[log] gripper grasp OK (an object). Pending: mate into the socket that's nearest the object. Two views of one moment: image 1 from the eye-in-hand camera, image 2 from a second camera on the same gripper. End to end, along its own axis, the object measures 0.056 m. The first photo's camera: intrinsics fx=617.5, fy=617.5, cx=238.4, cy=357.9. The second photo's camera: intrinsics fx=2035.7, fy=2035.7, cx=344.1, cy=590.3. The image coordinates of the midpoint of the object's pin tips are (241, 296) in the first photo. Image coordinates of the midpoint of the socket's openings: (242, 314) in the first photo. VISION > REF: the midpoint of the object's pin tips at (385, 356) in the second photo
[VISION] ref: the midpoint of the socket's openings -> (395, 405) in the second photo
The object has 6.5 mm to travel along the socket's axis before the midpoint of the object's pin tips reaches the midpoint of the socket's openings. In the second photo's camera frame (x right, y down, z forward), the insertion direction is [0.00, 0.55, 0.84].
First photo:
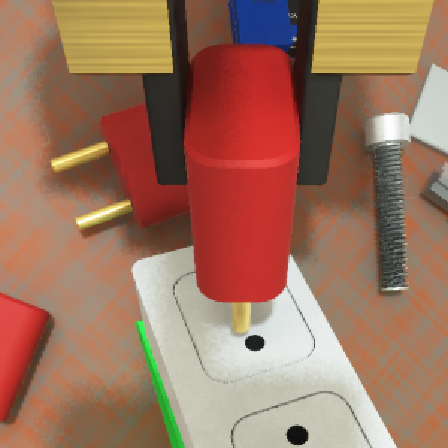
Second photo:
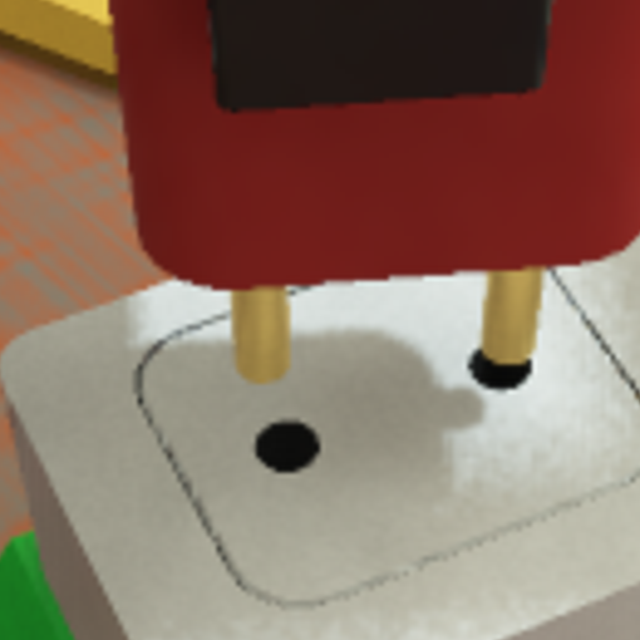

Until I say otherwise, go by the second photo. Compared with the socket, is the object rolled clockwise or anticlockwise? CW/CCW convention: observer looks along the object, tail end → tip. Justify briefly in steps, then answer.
Across its tip, its midline runs from (235, 367) to (534, 345)
Matched to the socket, that would run from (248, 407) to (517, 307)
So it's rolled about 20° clockwise
Answer: clockwise
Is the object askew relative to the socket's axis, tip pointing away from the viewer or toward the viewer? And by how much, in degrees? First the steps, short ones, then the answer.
Tip at (385, 356)
20 mm back along its center line: (390, 170)
If it were straight, that would be at (390, 170)
The difference has a component of 0.0 px toward the viewer
At about 10.48 px/mm, that's 0.0 / 10.48 = 0.0 mm
Its tail end leans asin(0.0 / 20) = 0° that way
Answer: 0°
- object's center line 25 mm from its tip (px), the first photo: (241, 223)
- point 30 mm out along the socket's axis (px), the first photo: (242, 231)
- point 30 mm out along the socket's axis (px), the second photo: (404, 129)
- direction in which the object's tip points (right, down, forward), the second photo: [0.00, 0.55, 0.84]
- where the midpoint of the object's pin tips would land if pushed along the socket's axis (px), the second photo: (384, 409)
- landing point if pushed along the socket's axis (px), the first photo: (241, 311)
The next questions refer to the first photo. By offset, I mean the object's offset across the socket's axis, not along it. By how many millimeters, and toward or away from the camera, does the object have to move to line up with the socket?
0.9 mm toward the camera.
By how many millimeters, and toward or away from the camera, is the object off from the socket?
0.9 mm away from the camera.
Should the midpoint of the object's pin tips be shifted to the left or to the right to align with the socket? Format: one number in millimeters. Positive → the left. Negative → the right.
-0.3
